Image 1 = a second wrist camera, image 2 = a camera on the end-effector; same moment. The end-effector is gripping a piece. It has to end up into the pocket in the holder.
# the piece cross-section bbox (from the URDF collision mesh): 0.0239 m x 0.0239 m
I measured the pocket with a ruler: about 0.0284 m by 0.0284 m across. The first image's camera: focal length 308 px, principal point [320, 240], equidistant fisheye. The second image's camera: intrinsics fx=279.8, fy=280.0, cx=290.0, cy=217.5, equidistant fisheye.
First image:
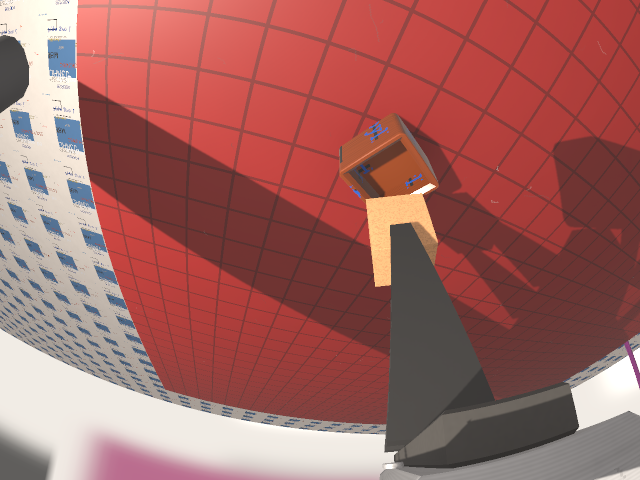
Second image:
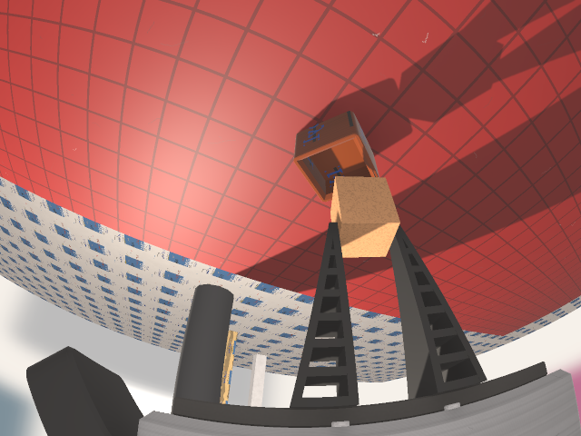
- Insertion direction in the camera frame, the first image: [0.05, -0.71, 0.70]
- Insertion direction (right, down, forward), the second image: [0.06, -0.76, 0.65]
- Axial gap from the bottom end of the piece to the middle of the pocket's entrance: 16.5 mm
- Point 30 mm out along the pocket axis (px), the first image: [400, 223]

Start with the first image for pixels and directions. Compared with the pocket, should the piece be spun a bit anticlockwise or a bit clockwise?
anticlockwise

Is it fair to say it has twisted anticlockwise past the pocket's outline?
No
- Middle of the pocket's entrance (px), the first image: [391, 180]
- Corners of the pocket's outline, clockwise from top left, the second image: [301, 162], [353, 141], [372, 180], [326, 197]
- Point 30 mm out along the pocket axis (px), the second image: [342, 214]

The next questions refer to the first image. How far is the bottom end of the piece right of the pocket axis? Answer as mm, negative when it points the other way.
-2.0

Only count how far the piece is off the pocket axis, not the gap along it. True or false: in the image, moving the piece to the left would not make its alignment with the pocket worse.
False
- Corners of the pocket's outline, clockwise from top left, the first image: [348, 175], [400, 142], [431, 185], [382, 212]
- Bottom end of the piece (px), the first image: [394, 216]

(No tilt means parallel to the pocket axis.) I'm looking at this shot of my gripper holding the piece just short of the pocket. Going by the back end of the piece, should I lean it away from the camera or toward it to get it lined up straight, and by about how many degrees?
Toward the camera, 3°

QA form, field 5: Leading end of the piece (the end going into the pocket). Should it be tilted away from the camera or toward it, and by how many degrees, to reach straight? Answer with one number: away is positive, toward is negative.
3°
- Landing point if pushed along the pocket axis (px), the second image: [353, 173]
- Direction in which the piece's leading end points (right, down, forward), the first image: [0.02, -0.74, 0.67]
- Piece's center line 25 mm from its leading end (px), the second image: [365, 236]

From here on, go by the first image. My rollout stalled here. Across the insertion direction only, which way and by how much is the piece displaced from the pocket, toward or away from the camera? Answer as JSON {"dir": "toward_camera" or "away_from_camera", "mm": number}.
{"dir": "away_from_camera", "mm": 7.8}

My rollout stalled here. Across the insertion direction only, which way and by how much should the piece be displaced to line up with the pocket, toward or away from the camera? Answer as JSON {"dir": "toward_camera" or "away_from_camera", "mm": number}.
{"dir": "toward_camera", "mm": 7.8}
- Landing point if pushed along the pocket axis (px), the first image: [389, 193]
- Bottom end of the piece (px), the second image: [356, 195]
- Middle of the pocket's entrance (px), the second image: [338, 171]
